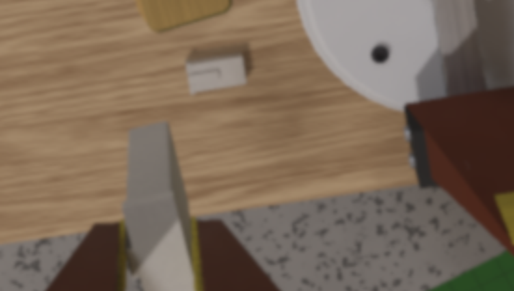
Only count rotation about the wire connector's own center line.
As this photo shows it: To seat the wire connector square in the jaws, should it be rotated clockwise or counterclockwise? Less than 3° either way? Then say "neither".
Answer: Clockwise
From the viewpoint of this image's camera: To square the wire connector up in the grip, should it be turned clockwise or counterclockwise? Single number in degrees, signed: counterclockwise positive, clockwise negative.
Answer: -12
